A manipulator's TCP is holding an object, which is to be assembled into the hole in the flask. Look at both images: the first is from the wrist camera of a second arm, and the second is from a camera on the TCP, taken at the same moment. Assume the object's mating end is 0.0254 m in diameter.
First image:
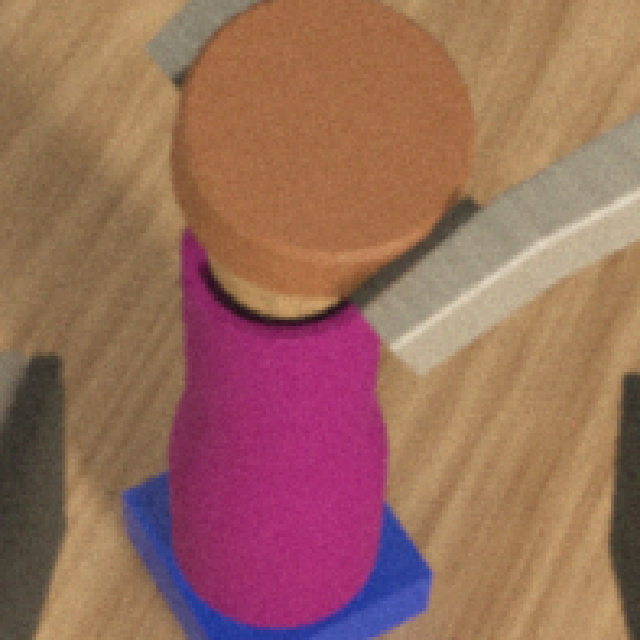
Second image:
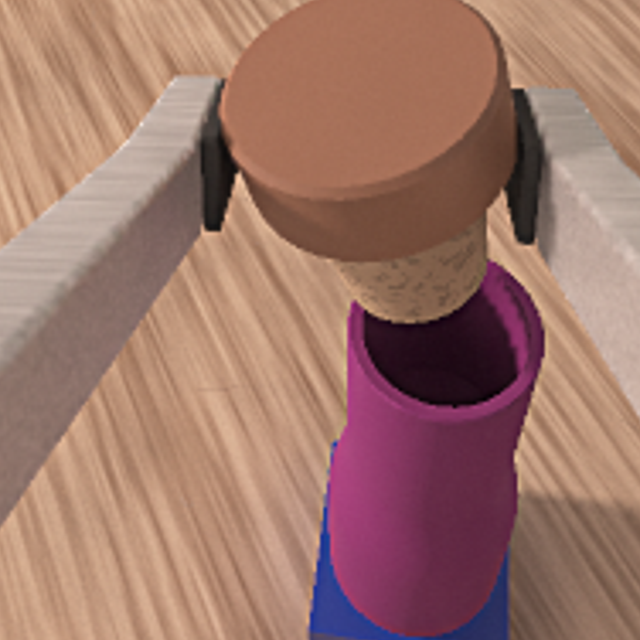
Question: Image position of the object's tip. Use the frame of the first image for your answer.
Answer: [285, 241]

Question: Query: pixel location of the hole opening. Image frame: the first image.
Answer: [284, 251]

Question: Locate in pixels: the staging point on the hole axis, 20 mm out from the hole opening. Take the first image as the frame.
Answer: [287, 171]

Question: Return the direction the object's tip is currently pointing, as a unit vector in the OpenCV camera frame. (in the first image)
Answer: [-0.09, 0.33, 0.94]

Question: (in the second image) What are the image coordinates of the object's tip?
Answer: [414, 257]

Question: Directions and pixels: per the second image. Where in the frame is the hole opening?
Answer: [445, 328]

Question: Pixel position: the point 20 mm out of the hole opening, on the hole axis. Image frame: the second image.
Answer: [456, 255]

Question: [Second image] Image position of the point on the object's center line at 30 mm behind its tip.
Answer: [372, 124]

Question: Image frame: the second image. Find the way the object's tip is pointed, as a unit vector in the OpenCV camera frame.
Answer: [0.26, 0.69, 0.68]

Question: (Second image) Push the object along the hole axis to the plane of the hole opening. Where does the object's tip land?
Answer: [410, 303]

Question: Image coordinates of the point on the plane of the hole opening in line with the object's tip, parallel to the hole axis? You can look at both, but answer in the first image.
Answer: [283, 291]

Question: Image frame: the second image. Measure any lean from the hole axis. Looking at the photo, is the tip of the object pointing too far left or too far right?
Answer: It's pointing too far right.

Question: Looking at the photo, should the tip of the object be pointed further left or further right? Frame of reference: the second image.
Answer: It should be pointed further left.

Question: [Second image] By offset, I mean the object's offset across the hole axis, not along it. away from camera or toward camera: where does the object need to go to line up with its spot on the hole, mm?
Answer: toward camera, 3 mm

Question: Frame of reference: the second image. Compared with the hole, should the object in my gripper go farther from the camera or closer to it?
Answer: It should go closer to the camera.

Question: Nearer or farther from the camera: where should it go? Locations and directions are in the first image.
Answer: farther
